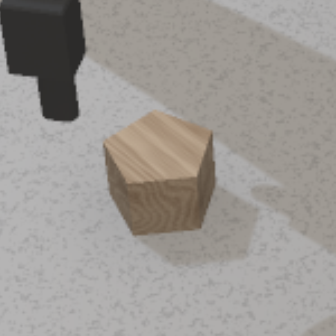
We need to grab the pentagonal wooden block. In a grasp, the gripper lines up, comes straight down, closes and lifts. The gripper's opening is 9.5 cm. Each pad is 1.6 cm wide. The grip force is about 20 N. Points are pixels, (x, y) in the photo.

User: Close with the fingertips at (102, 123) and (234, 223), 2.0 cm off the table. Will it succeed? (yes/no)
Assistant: yes
